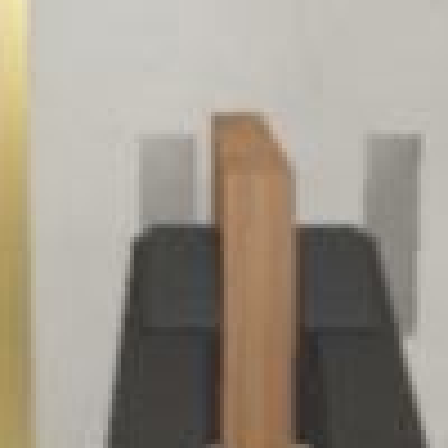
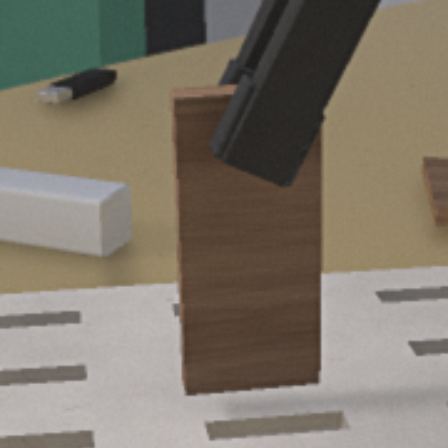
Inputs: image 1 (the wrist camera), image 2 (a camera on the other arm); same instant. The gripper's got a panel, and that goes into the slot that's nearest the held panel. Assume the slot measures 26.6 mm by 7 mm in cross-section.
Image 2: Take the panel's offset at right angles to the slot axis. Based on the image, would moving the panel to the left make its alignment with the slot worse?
Yes

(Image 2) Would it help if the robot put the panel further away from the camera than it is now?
No
